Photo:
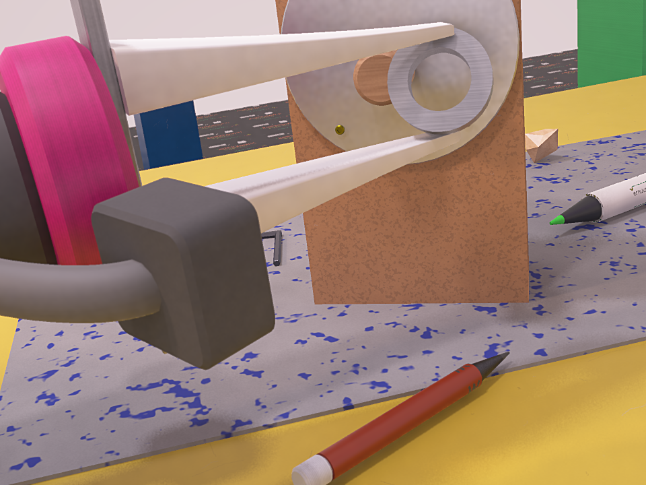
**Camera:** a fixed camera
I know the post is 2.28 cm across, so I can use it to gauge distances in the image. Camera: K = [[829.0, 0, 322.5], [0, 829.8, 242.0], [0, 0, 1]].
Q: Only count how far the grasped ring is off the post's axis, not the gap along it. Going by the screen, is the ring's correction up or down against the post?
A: The correction is down on the screen.
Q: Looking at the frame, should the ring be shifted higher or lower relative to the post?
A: Lower
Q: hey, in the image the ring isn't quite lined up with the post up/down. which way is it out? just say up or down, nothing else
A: up
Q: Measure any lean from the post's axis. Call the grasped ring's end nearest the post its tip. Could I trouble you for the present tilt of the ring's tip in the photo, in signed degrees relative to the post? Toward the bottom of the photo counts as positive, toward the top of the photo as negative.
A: +20.1°
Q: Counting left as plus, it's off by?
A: -25.9 mm
